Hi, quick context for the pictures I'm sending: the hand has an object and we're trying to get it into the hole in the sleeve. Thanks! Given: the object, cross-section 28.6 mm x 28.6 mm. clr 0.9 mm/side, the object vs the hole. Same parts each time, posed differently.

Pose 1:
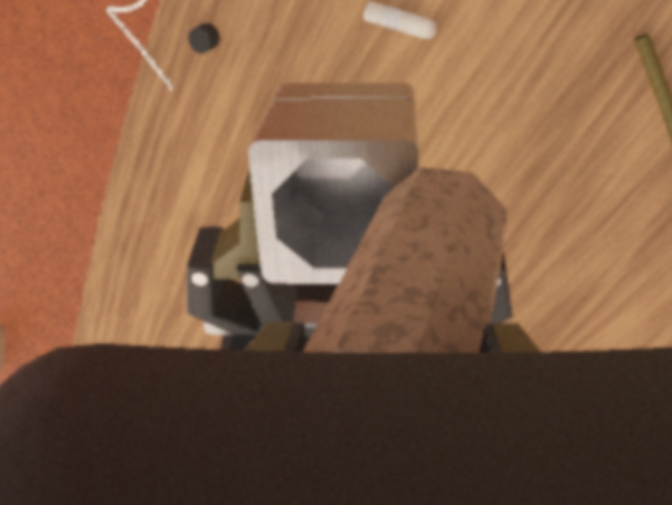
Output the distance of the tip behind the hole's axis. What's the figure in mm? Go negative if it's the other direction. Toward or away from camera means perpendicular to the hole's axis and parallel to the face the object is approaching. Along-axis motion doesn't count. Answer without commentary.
-1
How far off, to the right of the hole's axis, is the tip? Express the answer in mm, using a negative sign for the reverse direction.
+26
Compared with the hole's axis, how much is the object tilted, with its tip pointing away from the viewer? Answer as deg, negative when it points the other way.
-1
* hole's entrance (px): (335, 216)

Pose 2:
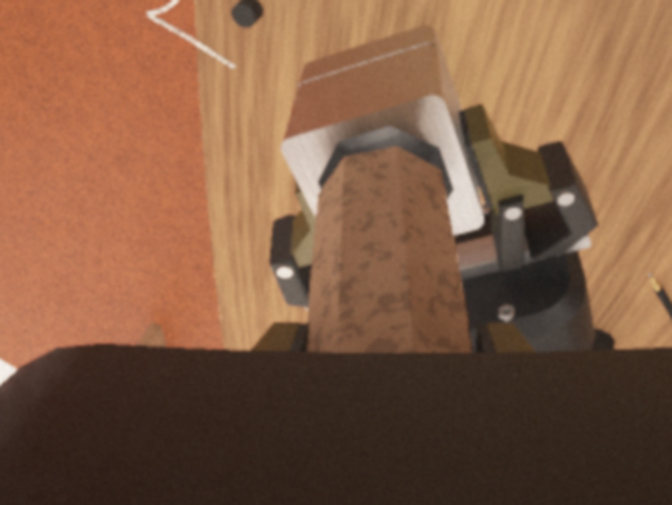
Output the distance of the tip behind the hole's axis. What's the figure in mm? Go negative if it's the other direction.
0
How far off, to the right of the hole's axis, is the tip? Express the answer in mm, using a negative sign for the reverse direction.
0
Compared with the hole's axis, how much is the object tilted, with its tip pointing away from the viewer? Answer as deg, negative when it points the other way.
+1
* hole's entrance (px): (385, 185)

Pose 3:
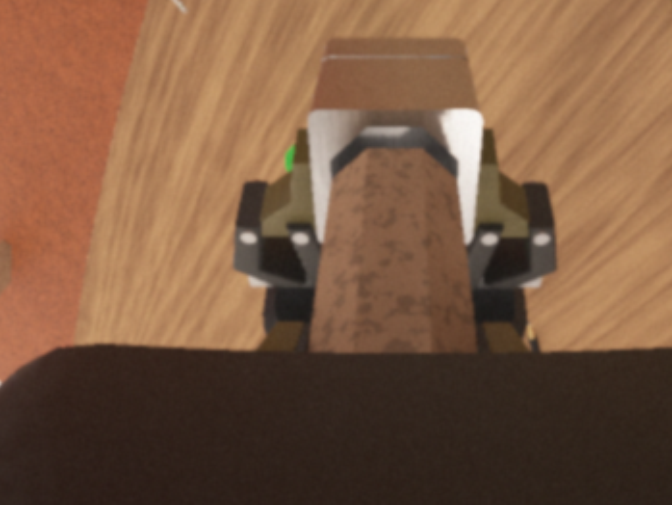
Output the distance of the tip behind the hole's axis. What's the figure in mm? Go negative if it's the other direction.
0
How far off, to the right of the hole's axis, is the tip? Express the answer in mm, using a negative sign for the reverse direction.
0
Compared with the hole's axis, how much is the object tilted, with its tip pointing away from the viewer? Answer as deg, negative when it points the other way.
0
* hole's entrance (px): (394, 182)

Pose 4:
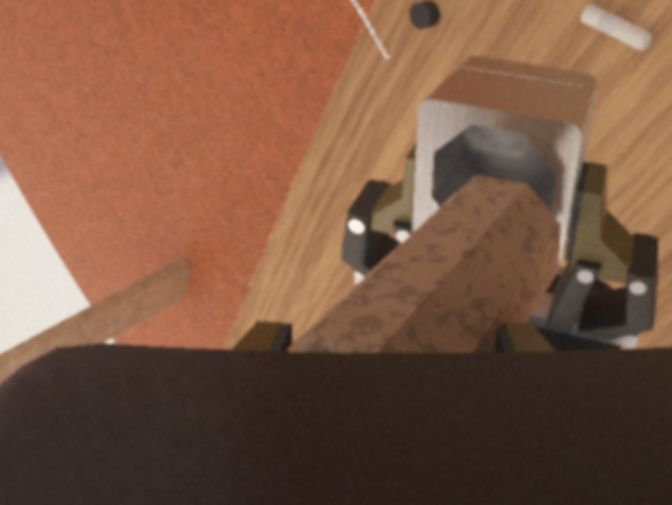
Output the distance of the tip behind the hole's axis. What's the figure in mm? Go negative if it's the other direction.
+3
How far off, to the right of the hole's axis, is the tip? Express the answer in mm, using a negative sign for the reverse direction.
+8
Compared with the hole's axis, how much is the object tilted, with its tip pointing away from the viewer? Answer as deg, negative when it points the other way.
-3
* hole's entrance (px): (491, 186)
